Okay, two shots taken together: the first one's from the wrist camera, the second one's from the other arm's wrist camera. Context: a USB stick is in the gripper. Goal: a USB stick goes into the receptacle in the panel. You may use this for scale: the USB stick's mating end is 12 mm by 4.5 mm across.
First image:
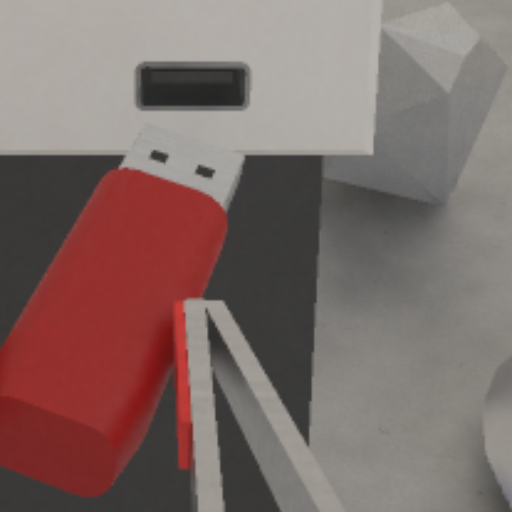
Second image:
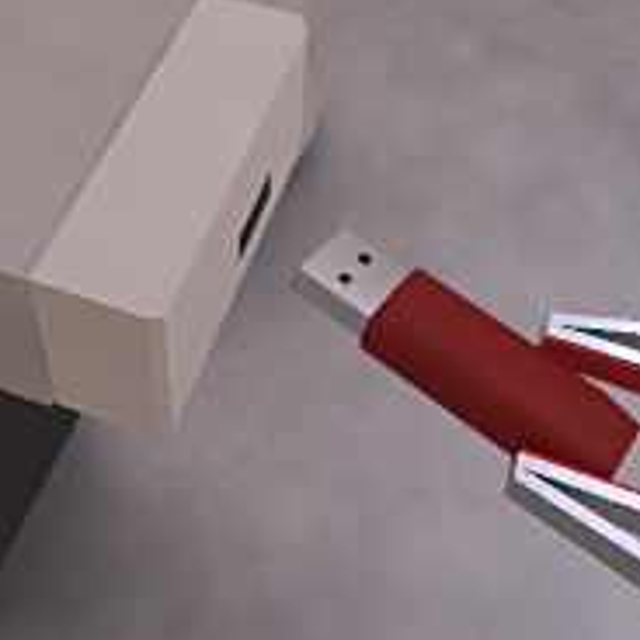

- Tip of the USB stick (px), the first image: [191, 153]
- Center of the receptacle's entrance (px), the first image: [192, 86]
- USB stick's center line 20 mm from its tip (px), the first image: [139, 257]
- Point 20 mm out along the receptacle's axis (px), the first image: [201, 161]
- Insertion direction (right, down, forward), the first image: [-0.02, -0.28, 0.96]
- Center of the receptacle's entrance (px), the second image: [254, 216]
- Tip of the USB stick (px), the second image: [316, 256]
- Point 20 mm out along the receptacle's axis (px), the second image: [393, 256]
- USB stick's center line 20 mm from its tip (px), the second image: [437, 340]
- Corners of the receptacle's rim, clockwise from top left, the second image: [269, 173], [269, 195], [239, 260], [239, 238]
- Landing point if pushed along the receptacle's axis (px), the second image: [253, 237]
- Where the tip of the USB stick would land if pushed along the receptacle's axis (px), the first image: [187, 118]
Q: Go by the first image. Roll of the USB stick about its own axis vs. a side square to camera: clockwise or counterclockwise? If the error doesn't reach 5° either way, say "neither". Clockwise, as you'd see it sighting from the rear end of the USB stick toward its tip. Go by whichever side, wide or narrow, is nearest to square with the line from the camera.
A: Counterclockwise
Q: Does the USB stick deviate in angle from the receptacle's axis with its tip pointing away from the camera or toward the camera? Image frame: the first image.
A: Toward
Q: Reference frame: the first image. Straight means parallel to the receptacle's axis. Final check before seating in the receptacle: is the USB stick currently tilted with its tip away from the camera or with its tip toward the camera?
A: It is tilted with its tip 4° toward the camera.
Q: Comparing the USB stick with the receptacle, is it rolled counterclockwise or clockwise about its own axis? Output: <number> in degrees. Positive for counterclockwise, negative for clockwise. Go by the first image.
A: -11
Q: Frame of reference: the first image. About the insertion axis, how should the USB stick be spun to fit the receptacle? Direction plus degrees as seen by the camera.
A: CCW 11°
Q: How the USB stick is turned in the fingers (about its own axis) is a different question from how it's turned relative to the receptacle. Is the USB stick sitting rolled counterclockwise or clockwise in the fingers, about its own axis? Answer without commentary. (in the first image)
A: Clockwise
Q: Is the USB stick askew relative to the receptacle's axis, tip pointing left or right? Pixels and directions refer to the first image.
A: Right
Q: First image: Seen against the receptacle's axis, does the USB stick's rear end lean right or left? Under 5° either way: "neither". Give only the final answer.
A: Left
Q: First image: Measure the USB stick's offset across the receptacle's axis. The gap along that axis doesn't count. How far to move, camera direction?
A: 4 mm toward the camera.
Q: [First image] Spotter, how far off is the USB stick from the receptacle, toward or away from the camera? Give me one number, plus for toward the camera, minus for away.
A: -4 mm
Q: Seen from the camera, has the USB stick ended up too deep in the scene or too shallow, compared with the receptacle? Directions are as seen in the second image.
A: Too deep
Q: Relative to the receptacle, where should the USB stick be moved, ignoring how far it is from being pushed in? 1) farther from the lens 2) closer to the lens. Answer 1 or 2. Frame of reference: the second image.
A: 2
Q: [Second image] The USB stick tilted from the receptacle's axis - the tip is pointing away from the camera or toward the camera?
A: Away
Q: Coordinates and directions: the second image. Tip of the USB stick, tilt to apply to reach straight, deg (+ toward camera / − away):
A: 5°
